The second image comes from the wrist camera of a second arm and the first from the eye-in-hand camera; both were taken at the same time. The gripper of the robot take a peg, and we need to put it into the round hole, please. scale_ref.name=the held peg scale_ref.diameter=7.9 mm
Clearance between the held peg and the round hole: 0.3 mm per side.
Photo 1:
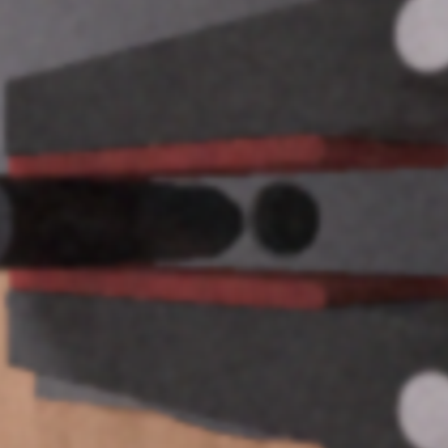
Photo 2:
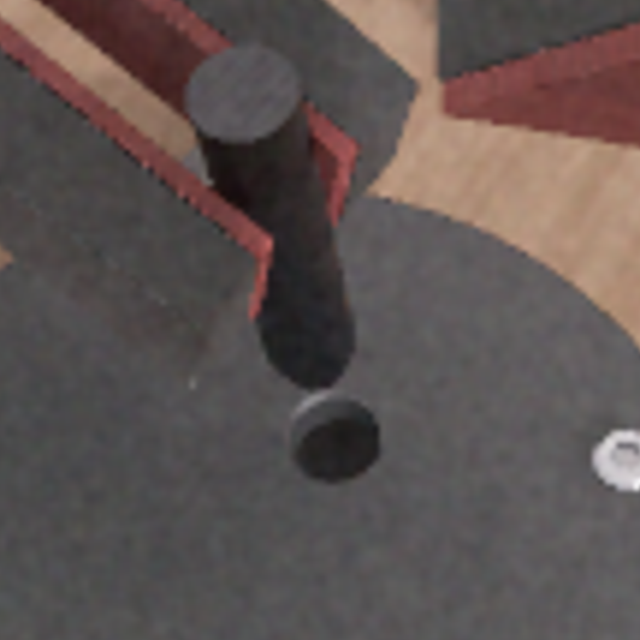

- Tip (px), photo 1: (225, 222)
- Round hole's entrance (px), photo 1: (284, 220)
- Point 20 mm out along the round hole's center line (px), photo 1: (201, 226)
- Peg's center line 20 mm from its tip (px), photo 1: (124, 222)
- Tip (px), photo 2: (317, 365)
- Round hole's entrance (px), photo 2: (334, 436)
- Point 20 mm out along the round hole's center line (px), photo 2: (312, 333)
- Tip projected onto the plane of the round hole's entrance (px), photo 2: (333, 438)
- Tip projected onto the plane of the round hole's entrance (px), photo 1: (284, 218)

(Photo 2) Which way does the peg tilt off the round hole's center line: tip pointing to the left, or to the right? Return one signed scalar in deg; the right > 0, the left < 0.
1

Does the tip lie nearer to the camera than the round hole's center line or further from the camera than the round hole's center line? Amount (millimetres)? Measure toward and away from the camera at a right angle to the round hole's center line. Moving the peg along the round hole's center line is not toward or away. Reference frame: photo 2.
Nearer, 0.2 mm

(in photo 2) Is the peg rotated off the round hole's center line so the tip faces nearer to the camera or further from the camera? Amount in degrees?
Further, 1°
